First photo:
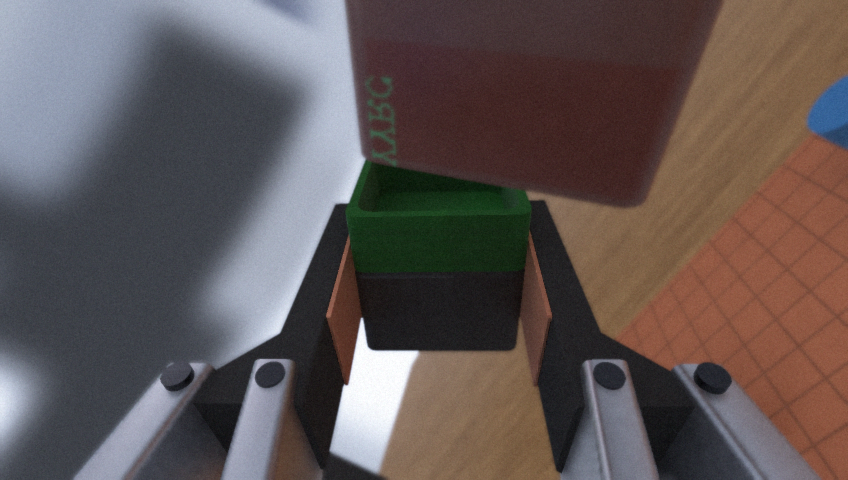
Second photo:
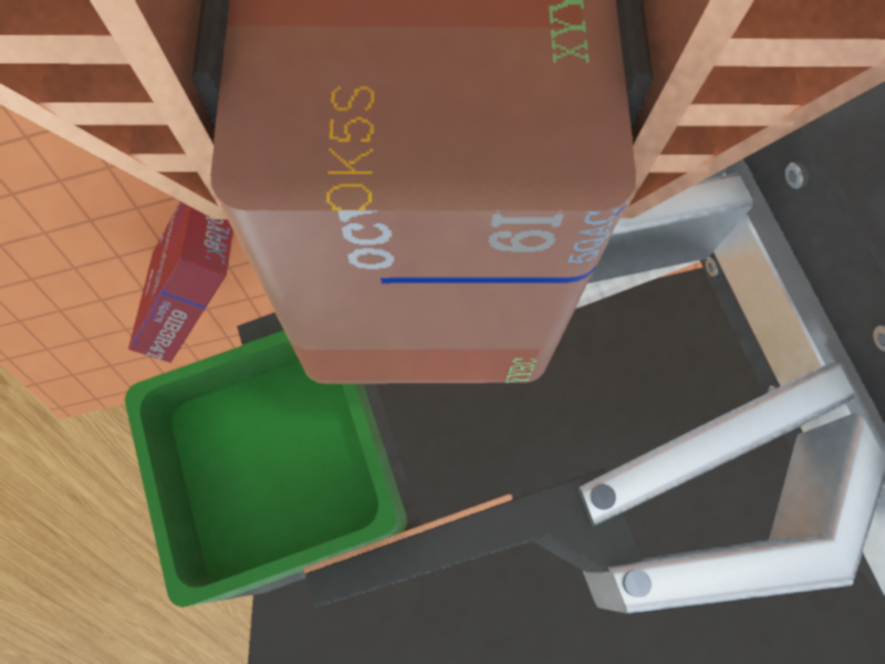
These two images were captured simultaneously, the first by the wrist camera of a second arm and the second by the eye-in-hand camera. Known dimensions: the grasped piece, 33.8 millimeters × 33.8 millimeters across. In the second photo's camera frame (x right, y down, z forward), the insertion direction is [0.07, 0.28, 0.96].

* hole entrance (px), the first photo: [438, 175]
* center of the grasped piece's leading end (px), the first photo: [515, 122]
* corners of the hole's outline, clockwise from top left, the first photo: [376, 149], [502, 146], [522, 209], [354, 212]
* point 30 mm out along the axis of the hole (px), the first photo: [435, 42]
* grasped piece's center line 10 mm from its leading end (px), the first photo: [525, 47]
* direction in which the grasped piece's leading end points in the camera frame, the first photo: [0.01, 0.77, 0.64]
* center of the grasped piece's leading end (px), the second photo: [425, 270]
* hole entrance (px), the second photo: [255, 455]
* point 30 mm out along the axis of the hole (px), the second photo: [185, 428]
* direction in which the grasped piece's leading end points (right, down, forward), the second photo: [-0.02, 0.35, 0.94]
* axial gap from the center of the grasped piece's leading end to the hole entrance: 25.1 mm
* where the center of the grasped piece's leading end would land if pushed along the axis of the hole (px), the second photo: [438, 321]
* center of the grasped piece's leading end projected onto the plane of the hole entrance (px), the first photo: [504, 265]

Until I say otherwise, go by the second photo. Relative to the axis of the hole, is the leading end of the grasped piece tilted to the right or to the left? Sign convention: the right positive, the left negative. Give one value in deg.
-5

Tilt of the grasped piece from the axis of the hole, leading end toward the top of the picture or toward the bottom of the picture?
down

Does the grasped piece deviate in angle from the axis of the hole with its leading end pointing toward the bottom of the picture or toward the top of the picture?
down

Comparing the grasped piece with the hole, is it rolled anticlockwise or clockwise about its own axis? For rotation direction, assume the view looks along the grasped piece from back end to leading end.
clockwise

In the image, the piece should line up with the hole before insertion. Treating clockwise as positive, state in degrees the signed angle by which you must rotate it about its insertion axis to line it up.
-18°

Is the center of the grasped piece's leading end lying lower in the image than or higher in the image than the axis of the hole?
higher
